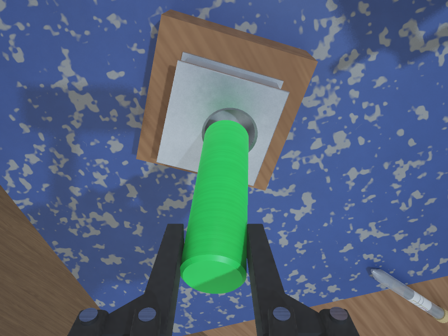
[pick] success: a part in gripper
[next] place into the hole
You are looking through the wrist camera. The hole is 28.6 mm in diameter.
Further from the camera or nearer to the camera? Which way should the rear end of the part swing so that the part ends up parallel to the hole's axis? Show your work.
Tip at [226, 137]
50 mm back along its center line: [220, 203]
If it were straight, that would be at [226, 185]
The difference has a component of 18.6 px further from the camera
At about 1.93 px/mm, that's 18.6 / 1.93 = 9.6 mm
Its rear end leans asin(9.6 / 50) = 11° that way, so its tip points nearer to the camera
So: nearer
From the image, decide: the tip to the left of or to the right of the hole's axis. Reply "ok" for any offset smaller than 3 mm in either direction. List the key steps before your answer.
Tip at [226, 137], hole at [229, 134]
Gap along the axis ≈ 4.2 mm
Pushed straight in, it lands at [226, 134]
Its miss has a component of 3.0 px to the left
Scale that way ≈ 1.77 px/mm
Offset = 3.0 / 1.77 = 1.7 mm
So: ok
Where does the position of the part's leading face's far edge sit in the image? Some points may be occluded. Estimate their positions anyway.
[227, 152]
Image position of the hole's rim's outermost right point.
[255, 134]
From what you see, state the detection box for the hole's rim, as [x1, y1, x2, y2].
[204, 110, 254, 156]
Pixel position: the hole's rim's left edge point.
[204, 134]
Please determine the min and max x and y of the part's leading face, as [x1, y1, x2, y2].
[207, 121, 245, 152]
